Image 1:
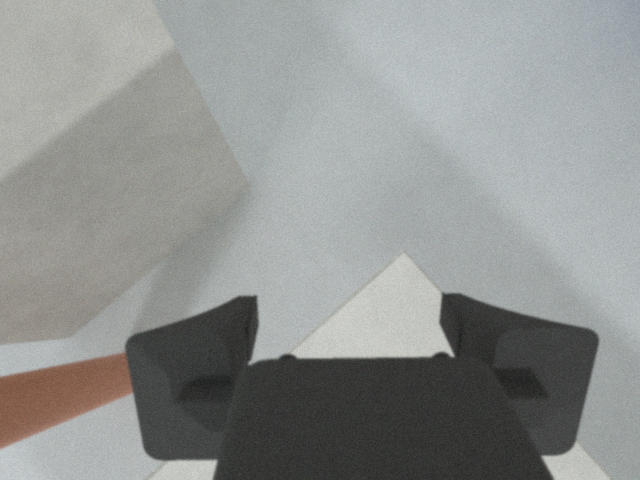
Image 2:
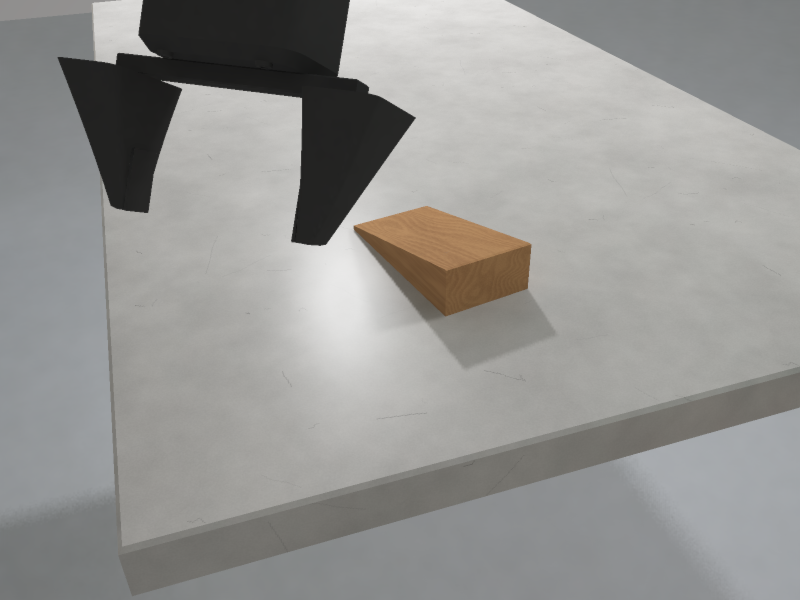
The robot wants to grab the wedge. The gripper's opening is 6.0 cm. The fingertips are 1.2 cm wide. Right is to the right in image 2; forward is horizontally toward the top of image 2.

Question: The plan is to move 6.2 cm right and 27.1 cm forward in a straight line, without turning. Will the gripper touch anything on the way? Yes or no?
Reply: No
